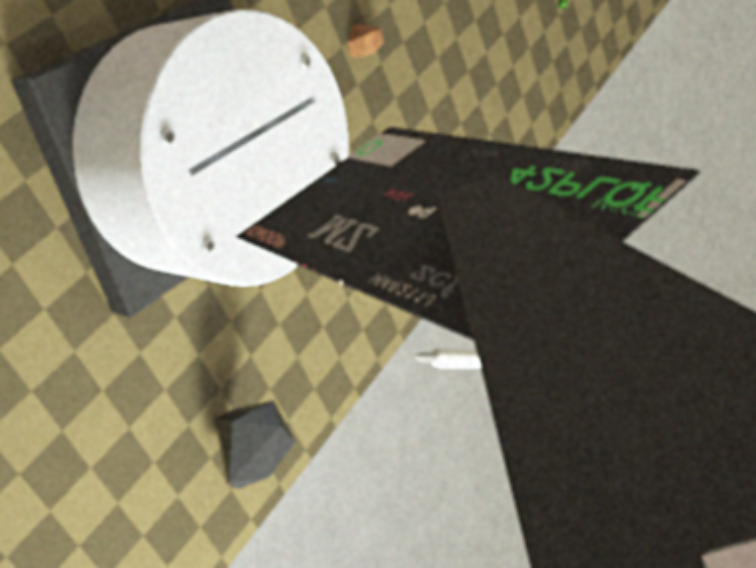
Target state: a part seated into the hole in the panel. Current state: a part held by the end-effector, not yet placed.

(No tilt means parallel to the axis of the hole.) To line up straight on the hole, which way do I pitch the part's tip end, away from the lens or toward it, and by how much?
Toward the lens, 11°
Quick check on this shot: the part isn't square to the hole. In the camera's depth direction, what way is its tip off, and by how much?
Away from the camera, 11°
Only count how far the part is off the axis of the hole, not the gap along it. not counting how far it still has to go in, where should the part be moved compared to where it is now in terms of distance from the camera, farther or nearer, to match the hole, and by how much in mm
farther, 12 mm
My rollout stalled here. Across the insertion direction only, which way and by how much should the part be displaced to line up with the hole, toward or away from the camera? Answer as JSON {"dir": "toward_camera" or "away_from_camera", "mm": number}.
{"dir": "away_from_camera", "mm": 12}
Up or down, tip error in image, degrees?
Up 7°
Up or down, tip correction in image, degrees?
Down 7°
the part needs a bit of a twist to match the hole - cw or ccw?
cw
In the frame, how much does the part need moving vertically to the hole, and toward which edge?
13 mm, toward the top edge
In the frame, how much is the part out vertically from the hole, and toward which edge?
13 mm, toward the bottom edge
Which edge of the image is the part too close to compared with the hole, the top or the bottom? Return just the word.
bottom
